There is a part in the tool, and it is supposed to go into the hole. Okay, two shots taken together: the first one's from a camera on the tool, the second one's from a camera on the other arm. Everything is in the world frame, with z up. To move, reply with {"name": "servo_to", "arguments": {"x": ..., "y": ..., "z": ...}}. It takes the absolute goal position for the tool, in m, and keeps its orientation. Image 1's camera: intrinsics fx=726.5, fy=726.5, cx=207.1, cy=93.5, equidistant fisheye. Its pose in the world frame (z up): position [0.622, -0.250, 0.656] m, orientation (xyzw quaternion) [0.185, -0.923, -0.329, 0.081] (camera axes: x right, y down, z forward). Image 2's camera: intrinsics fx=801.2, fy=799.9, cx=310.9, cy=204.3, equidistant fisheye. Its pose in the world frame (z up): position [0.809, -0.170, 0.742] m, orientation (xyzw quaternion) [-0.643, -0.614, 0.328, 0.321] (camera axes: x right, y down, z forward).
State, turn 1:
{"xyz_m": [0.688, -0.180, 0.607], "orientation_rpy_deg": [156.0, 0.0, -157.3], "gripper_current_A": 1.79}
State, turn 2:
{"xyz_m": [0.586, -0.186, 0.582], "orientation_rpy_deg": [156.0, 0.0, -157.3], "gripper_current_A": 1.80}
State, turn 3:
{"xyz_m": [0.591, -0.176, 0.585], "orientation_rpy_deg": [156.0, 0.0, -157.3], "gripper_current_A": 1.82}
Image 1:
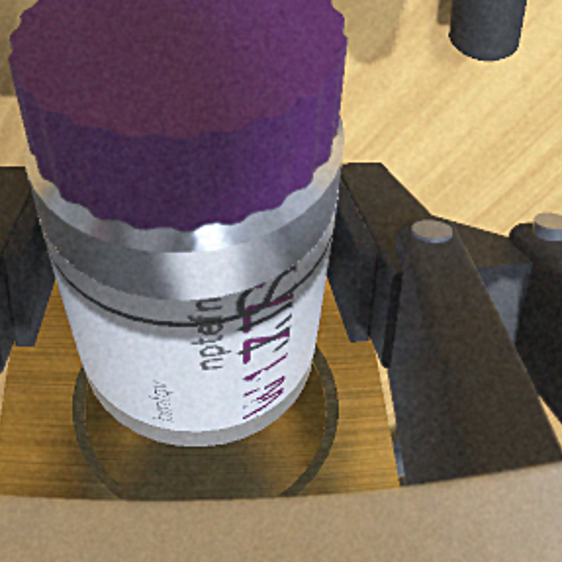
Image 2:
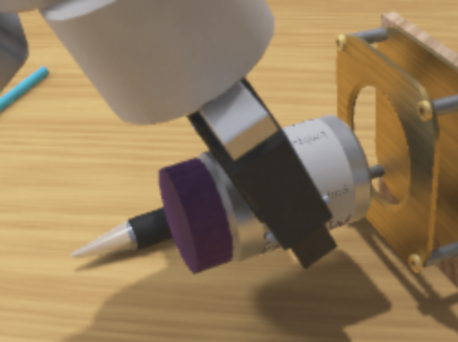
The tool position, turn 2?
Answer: [0.586, -0.186, 0.582]
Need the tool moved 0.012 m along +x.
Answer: {"name": "servo_to", "arguments": {"x": 0.603, "y": -0.176, "z": 0.585}}
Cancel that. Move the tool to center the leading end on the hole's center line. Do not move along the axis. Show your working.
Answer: Now at [0.591, -0.176, 0.585]
Move by [-0.001, 0.000, 0.004]
x: 0.591 - 0.001 = 0.590
y: -0.176 + 0.000 = -0.176
z: 0.585 + 0.004 = 0.589
=> {"name": "servo_to", "arguments": {"x": 0.590, "y": -0.176, "z": 0.589}}
